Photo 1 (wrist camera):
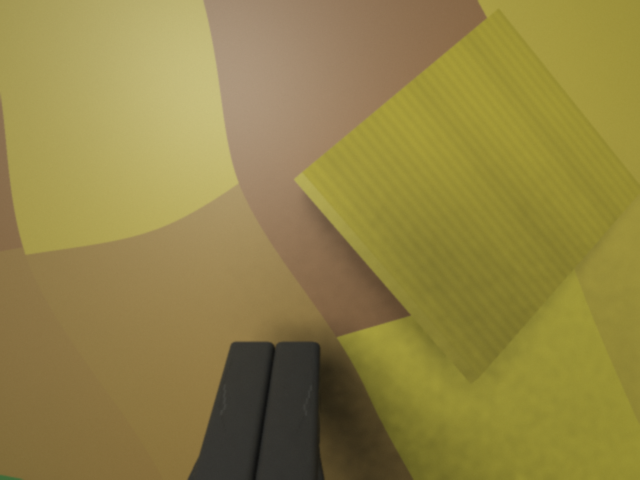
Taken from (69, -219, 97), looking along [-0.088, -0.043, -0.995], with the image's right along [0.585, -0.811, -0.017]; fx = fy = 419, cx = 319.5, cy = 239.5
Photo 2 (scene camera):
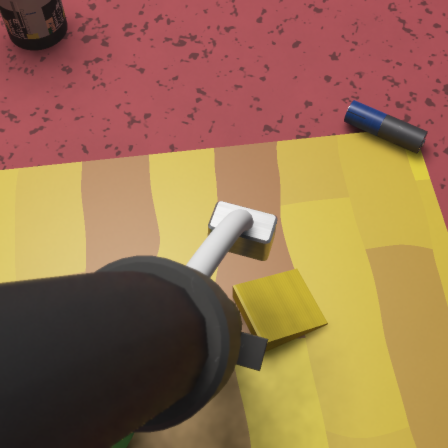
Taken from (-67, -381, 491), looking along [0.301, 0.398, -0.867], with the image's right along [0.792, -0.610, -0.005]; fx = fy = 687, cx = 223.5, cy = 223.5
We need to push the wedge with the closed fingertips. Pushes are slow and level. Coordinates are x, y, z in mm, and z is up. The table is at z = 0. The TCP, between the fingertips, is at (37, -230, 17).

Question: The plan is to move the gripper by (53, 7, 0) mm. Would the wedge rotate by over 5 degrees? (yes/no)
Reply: yes

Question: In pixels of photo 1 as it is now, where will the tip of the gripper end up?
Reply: (409, 118)

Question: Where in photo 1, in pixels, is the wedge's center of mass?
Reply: (451, 207)

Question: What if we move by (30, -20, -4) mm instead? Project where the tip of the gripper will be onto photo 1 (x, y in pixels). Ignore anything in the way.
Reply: (442, 297)
